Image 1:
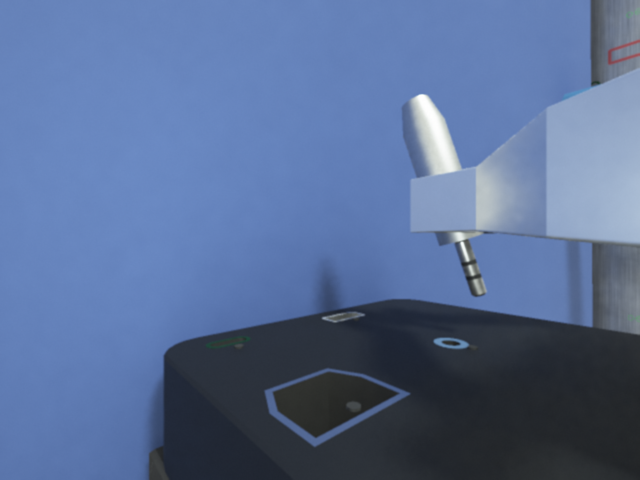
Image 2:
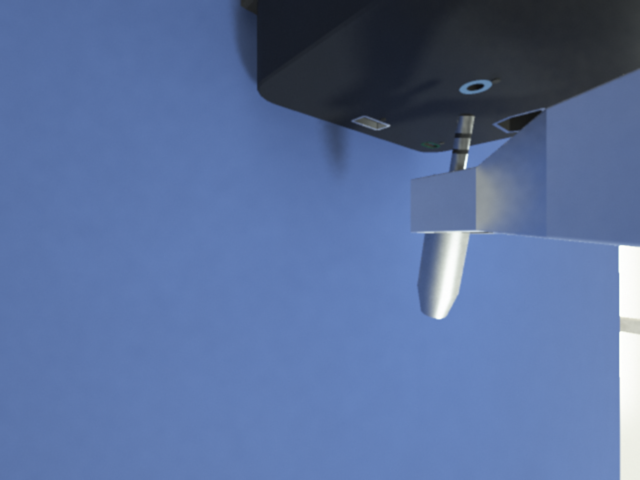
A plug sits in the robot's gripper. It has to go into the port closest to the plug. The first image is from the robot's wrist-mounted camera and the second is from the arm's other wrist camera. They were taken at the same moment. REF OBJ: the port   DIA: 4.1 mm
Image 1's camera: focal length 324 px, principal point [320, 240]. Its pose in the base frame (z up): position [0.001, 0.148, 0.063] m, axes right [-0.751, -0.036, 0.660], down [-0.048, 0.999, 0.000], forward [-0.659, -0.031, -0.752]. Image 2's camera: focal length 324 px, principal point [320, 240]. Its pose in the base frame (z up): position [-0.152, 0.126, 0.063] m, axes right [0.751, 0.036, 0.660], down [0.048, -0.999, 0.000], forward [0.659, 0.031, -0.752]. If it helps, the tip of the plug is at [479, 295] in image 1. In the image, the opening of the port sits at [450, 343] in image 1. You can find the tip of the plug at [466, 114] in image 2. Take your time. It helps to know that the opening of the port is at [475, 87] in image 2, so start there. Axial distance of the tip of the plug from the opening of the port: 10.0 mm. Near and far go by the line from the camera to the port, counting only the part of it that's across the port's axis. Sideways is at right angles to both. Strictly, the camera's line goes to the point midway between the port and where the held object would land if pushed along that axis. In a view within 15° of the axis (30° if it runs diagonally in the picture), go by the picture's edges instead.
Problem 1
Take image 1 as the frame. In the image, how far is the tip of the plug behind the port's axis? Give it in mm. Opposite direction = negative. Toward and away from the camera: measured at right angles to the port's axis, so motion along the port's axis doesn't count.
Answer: 8.1
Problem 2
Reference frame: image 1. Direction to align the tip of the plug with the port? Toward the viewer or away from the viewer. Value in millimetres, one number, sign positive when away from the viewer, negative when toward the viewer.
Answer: -8.1
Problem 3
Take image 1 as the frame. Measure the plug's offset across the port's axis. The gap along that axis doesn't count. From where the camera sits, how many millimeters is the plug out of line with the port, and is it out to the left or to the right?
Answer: 6.1 mm, to the right
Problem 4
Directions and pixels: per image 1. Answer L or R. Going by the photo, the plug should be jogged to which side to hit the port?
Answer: L
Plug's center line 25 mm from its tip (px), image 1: [446, 197]
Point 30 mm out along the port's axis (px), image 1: [450, 210]
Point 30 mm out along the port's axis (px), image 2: [475, 206]
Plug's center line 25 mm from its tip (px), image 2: [448, 221]
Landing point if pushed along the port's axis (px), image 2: [466, 70]
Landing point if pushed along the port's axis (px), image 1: [479, 336]
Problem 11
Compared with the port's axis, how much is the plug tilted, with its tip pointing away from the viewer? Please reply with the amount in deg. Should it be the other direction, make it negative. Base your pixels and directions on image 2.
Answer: -15
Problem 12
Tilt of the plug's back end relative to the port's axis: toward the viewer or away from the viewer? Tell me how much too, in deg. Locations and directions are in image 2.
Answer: 15° away
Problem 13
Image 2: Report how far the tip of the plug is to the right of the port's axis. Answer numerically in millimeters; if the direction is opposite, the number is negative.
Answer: -1.9
